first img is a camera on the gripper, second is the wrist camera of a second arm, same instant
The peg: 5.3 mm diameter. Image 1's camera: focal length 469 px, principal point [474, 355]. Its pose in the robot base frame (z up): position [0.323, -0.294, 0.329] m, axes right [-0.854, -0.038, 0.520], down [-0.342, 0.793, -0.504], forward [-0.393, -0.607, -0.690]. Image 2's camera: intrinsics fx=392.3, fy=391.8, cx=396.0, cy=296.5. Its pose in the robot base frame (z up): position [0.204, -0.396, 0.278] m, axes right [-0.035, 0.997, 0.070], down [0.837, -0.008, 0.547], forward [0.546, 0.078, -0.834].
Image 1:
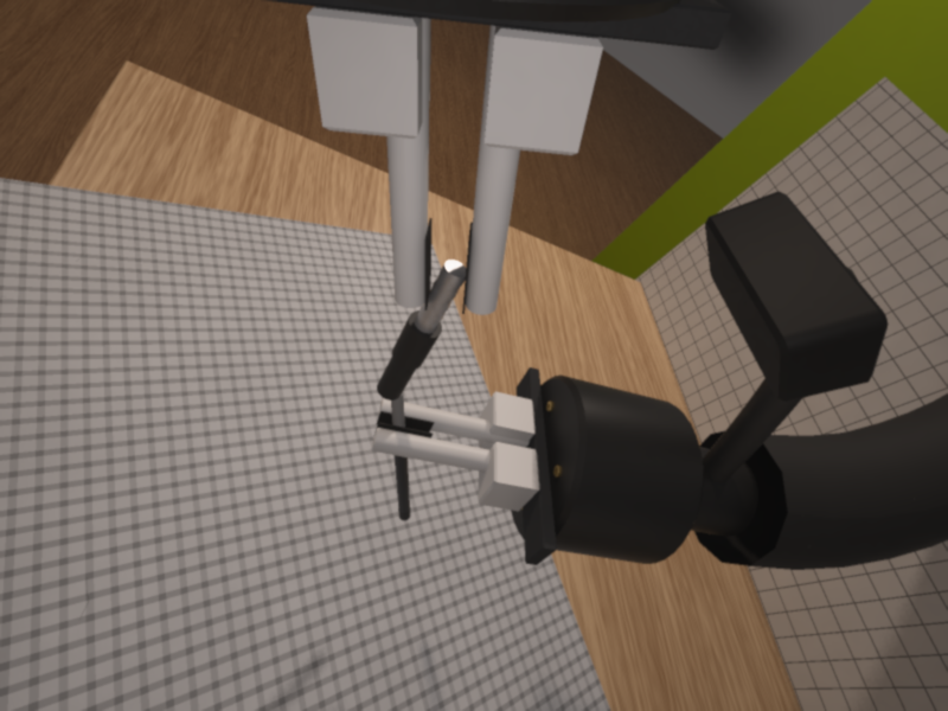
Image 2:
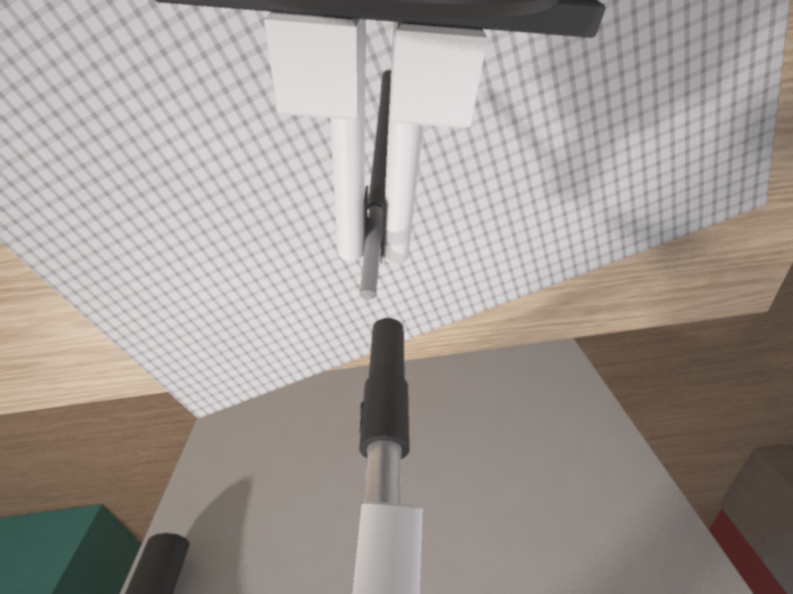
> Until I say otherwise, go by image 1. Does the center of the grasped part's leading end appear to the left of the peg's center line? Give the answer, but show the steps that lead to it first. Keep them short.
Leading end at [389, 389], peg at [396, 390]
Gap along the axis ≈ 9.2 mm
Pushed straight on, it lands at [390, 404]
Its miss has a component of 7.4 px to the left
Scale that way ≈ 2.57 px/mm
Offset = 7.4 / 2.57 = 2.9 mm
Final answer: Yes

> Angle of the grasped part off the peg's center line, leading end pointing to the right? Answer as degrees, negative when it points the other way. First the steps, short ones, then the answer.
Leading end at [389, 389]
50 mm back along its center line: [438, 300]
If it were straight, that would be at [380, 285]
The difference has a component of 57.3 px to the right
At about 3.36 px/mm, that's 57.3 / 3.36 = 17.1 mm
Its tail end leans asin(17.1 / 50) = 20° that way, so its leading end points to the left
Final answer: -20

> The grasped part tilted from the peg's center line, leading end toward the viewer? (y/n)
No

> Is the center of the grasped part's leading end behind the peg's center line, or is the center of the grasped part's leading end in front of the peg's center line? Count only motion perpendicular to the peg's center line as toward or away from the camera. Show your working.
Image 1: leading end at [389, 389], peg at [396, 390]
Image 2: leading end at [388, 328], peg at [367, 297]
Let g be the gap along the axis, d the offset away from image 1's camera, and s the offset to the right in image 1
s ≈ -2.9 mm
In image 1 it looks 0.6 mm out along the axis: 0.62 g + 0.78 d + 0.01 s = 0.6
In image 2 it looks 8.6 mm out along the axis: 0.87 g + 0.12 d - 0.48 s = 8.6
Solving: g = 9.2 mm, d = -6.5 mm
Final answer: In front
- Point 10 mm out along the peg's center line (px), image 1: [395, 374]
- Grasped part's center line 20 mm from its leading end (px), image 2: [386, 382]
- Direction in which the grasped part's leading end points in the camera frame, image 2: [0.00, -0.63, 0.77]
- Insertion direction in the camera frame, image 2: [0.05, -0.86, 0.50]
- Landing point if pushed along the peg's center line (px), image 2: [389, 301]
